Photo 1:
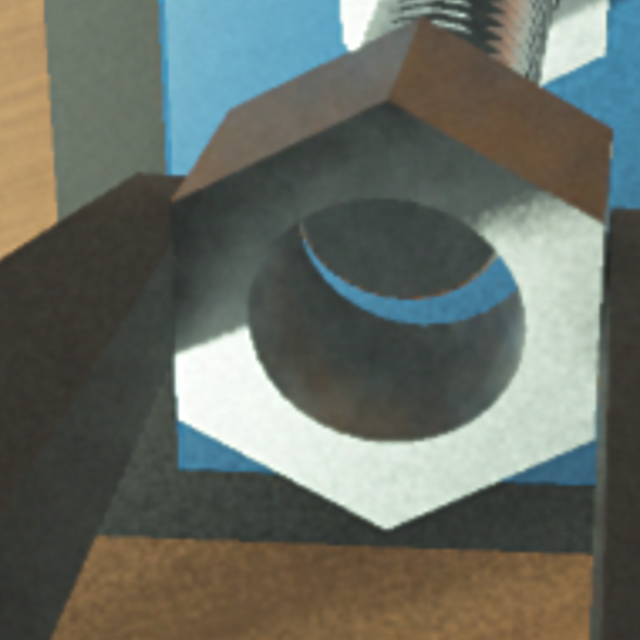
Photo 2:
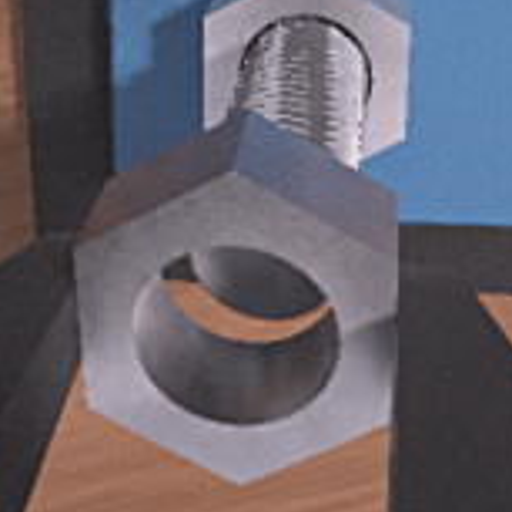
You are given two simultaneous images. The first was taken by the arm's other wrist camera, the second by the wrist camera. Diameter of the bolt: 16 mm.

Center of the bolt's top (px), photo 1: (403, 205)
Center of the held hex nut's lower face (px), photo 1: (421, 216)
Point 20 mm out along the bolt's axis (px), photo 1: (351, 369)
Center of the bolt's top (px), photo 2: (269, 250)
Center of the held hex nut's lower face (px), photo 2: (250, 261)
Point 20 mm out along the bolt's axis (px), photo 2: (246, 369)
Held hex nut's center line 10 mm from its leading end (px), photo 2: (240, 317)
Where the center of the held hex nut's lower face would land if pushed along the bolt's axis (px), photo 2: (252, 252)
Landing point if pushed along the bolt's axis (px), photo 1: (425, 203)
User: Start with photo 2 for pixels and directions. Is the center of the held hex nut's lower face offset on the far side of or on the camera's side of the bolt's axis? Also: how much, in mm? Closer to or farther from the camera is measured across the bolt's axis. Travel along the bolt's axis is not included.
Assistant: 1 mm to the far side
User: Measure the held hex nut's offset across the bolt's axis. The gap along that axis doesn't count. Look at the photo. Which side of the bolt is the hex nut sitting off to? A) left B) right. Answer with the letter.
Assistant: A
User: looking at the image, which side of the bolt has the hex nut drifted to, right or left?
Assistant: left
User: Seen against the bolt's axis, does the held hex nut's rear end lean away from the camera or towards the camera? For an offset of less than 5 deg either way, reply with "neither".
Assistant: neither
